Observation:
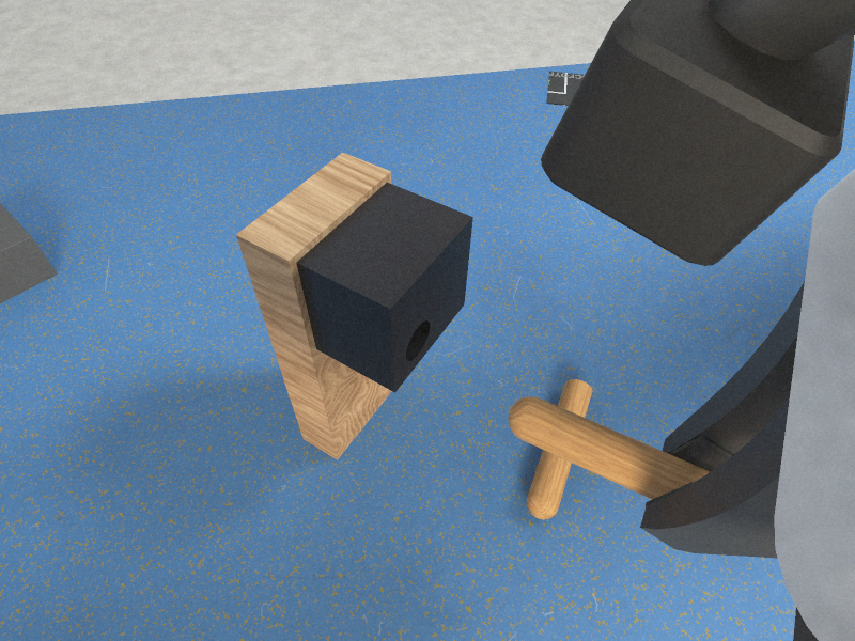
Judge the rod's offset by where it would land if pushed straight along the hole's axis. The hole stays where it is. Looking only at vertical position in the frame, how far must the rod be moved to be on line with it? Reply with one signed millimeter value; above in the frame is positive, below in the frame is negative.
+5.7 mm

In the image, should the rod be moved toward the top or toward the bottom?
Top

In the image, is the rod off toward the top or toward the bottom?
Bottom

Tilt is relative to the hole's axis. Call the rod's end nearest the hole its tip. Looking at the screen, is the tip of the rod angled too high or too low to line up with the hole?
Too low

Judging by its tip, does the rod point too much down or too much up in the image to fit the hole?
down

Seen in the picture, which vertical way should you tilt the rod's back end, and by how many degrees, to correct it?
Down, 3.8°
